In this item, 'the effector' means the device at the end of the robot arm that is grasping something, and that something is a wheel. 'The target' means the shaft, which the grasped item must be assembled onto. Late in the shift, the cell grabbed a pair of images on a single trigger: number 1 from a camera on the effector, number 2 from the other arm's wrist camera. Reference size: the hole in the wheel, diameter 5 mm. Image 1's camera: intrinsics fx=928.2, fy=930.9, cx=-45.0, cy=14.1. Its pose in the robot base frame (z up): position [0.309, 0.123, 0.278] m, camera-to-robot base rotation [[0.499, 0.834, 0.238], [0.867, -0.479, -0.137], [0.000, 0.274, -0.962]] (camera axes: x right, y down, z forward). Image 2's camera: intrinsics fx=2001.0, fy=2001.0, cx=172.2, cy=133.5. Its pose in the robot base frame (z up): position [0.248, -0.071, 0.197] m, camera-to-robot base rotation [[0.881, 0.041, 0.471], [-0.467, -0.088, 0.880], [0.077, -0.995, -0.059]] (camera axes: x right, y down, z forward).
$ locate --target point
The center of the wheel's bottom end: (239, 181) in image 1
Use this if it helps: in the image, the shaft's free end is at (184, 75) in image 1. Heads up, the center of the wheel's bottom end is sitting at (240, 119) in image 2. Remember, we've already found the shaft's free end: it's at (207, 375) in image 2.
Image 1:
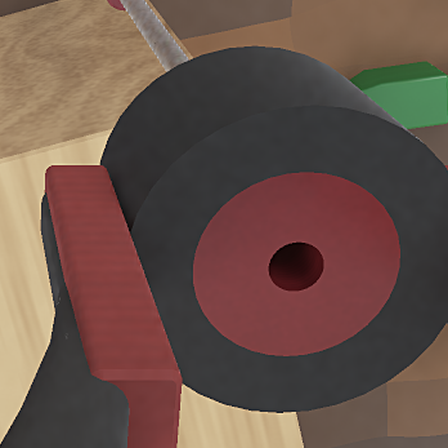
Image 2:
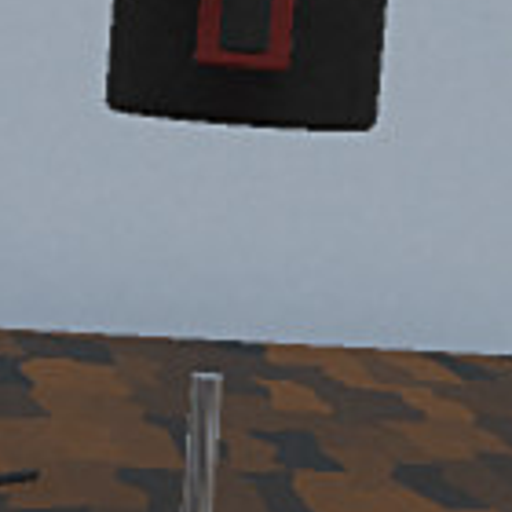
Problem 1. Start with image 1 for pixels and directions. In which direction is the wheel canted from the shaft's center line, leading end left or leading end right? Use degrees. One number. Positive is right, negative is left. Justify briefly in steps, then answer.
Leading end at (239, 181)
10 mm back along its center line: (269, 226)
If it were straight, that would be at (269, 226)
The difference has a component of 0.0 px right
At about 10.18 px/mm, that's 0.0 / 10.18 = 0.0 mm
Its rear end leans asin(0.0 / 10) = 0° that way
Answer: 0
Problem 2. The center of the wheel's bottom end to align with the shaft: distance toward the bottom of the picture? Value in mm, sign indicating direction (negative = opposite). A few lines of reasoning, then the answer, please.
Leading end at (239, 181), shaft at (184, 75)
Gap along the axis ≈ 30.0 mm
Pushed straight on, it lands at (176, 85)
Its miss has a component of 9.2 px toward the bottom of the picture
Scale that way ≈ 6.8 px/mm
Offset = 9.2 / 6.8 = 1.4 mm
Answer: -1.4
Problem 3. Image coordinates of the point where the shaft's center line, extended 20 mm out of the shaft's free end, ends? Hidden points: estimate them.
(224, 132)
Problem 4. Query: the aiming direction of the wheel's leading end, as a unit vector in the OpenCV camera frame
[0.00, -0.27, 0.96]
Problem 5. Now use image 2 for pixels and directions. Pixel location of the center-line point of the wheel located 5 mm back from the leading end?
(243, 76)
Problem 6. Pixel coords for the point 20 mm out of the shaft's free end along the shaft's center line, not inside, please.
(221, 204)
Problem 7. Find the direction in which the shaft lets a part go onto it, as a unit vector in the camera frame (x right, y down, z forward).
[-0.08, 1.00, 0.06]
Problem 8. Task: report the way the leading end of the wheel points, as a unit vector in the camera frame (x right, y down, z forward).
[-0.08, 1.00, 0.06]
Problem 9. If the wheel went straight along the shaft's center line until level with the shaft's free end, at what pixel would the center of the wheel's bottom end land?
(219, 378)
